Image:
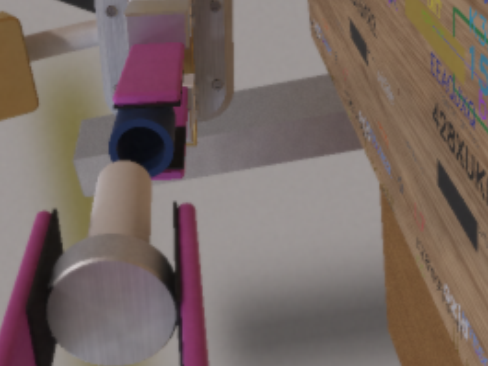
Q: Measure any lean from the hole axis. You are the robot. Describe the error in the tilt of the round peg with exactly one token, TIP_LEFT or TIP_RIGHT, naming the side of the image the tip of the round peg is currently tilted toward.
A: TIP_LEFT
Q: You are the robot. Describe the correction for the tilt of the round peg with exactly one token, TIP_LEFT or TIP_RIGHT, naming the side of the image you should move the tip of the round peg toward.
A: TIP_RIGHT
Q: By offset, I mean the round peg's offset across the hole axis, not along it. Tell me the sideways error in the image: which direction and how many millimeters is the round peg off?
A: Left, 2.5 mm
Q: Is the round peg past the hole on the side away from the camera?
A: No
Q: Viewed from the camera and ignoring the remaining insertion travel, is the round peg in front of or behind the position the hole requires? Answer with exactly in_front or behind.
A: in_front
